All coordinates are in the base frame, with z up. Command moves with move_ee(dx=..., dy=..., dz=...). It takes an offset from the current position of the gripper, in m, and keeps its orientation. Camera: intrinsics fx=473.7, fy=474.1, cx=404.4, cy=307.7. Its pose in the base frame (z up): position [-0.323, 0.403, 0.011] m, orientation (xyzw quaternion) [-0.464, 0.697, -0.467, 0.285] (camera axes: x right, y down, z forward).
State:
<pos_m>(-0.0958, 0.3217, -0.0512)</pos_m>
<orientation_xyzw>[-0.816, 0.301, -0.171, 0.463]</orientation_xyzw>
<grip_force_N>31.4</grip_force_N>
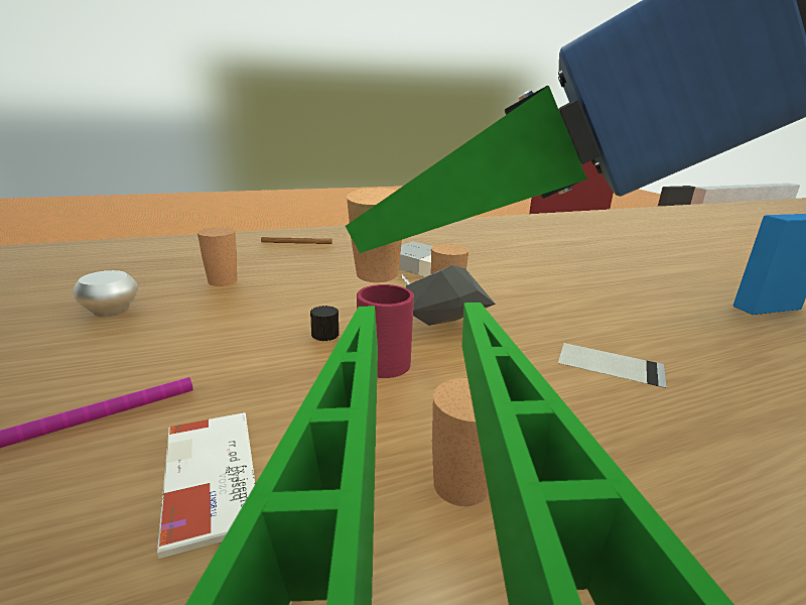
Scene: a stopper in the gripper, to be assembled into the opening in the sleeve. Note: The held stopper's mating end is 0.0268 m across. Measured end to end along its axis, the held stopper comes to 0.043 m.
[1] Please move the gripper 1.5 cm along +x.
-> move_ee(dx=0.0150, dy=0.0000, dz=0.0000)
